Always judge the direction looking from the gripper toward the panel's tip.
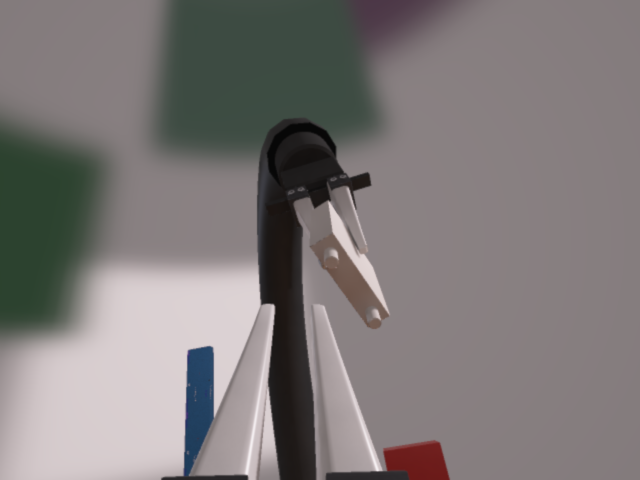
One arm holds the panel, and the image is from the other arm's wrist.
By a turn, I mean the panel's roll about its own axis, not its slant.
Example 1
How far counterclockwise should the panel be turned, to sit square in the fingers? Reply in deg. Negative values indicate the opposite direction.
18
